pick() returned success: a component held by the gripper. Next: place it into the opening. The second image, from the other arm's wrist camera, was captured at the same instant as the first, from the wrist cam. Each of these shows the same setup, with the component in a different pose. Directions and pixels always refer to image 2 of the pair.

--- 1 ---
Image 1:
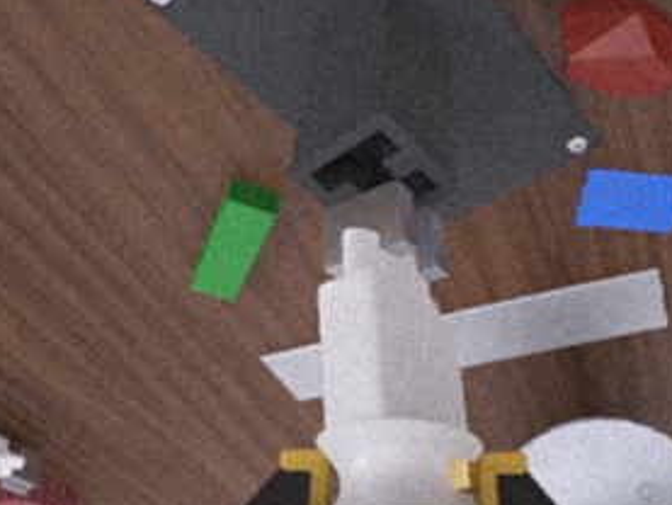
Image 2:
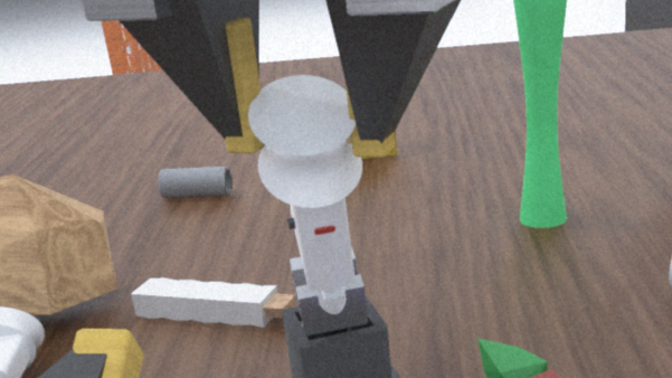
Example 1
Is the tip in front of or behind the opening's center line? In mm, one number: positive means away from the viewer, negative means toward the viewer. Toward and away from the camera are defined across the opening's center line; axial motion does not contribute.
-4.2
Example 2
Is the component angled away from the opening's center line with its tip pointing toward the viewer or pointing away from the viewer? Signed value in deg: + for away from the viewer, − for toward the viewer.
14.7
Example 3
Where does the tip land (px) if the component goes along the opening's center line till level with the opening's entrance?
x=333, y=326
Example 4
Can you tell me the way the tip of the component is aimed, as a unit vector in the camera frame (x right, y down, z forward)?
[0.06, 0.77, 0.64]

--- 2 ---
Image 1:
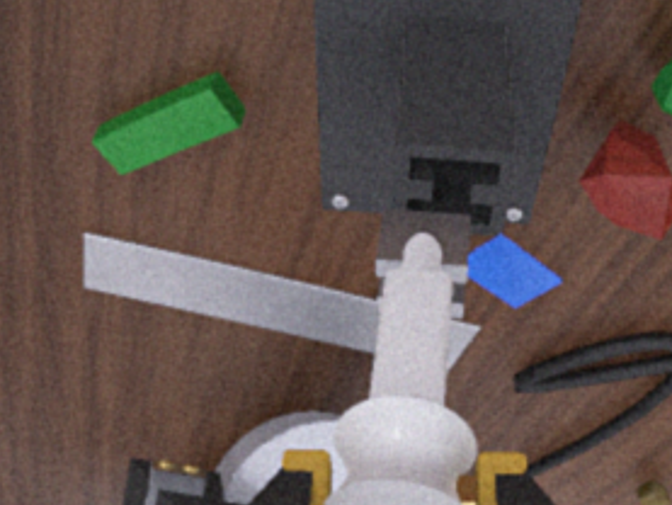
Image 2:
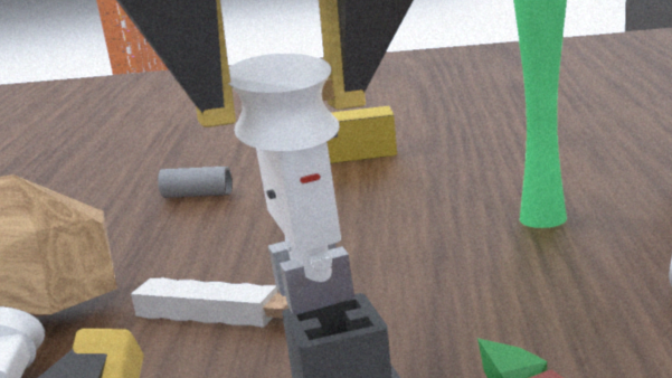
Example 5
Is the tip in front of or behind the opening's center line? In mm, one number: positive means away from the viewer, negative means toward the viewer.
-4.2
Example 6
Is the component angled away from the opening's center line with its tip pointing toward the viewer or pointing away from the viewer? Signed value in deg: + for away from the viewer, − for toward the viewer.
2.8
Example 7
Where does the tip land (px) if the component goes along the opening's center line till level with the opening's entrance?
x=319, y=328
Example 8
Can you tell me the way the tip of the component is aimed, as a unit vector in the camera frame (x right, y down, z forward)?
[0.10, 0.88, 0.47]

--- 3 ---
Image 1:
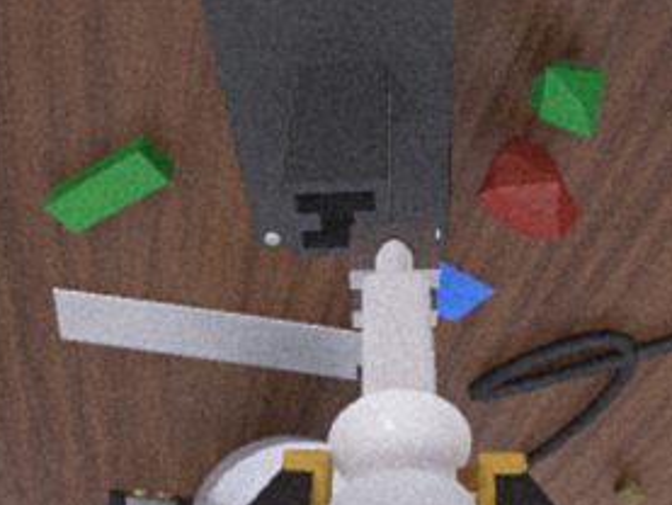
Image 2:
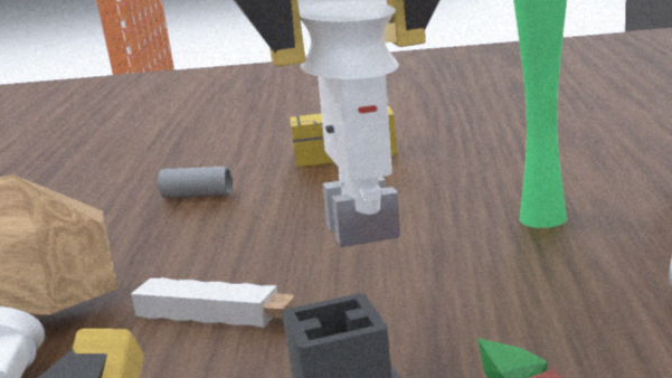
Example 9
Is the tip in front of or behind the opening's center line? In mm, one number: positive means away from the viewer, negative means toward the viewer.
11.8
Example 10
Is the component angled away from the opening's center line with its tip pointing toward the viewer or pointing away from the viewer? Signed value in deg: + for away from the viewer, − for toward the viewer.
-0.6
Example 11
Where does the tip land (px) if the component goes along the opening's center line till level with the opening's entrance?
x=369, y=295
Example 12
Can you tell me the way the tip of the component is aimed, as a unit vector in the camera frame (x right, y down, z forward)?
[0.06, 0.91, 0.41]

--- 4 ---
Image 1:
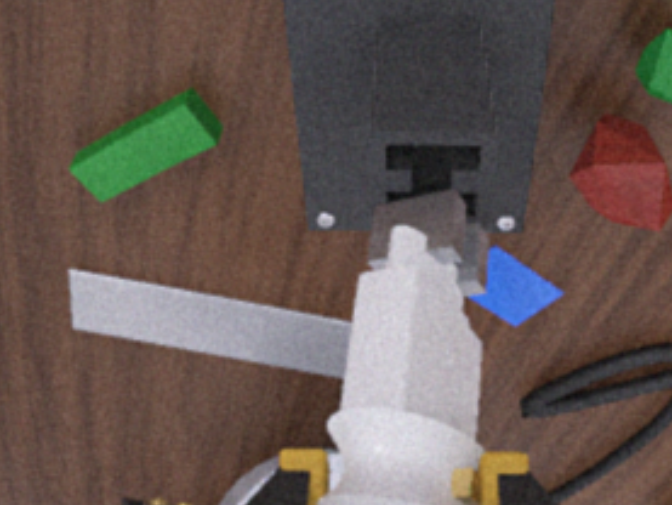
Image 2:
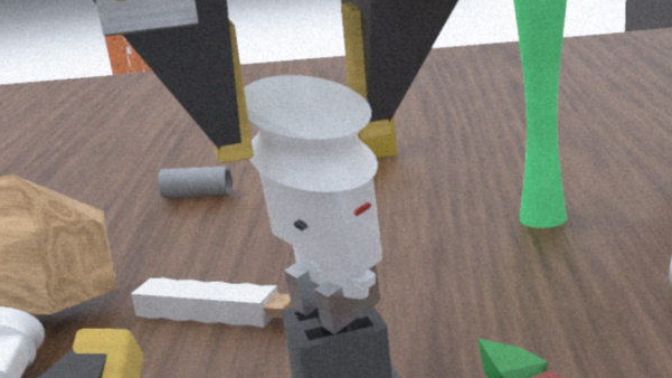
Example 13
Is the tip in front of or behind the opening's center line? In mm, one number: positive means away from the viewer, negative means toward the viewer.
-4.4
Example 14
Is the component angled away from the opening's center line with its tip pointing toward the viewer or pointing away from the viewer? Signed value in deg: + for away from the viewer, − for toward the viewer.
14.0
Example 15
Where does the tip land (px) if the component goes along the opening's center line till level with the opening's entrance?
x=338, y=326
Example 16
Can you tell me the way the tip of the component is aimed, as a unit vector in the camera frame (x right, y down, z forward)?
[0.08, 0.77, 0.63]

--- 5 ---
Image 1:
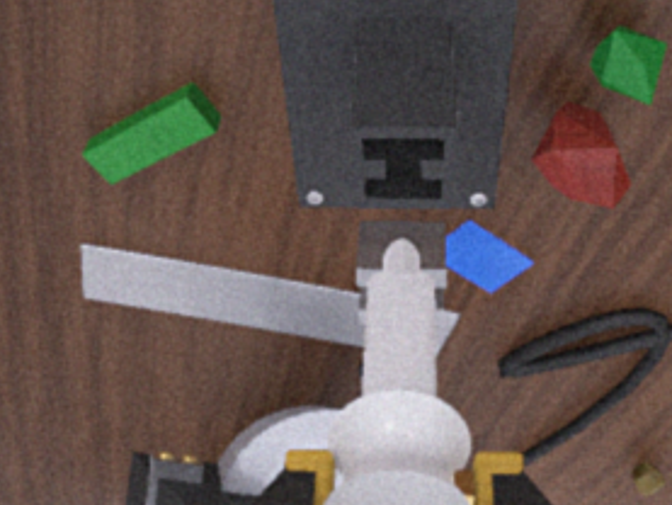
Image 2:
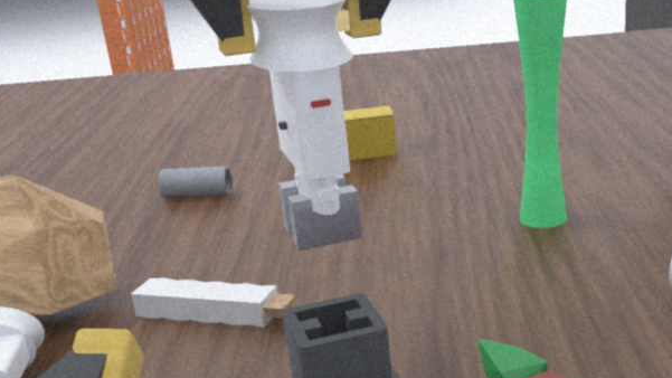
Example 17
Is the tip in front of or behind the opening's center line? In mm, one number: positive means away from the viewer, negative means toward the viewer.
0.0
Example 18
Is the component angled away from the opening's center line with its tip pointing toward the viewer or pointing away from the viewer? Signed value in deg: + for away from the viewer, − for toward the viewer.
0.0
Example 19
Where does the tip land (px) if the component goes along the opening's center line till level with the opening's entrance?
x=333, y=318
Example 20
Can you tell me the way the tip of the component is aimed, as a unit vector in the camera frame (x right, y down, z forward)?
[0.08, 0.90, 0.42]
